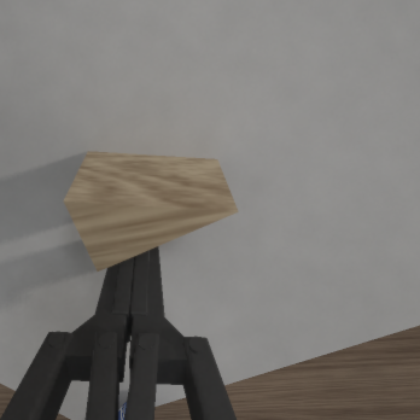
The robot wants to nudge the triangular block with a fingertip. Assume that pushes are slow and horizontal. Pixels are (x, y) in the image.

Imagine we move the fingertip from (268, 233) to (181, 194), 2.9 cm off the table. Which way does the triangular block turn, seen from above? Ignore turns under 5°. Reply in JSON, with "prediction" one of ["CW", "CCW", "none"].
{"prediction": "CCW"}
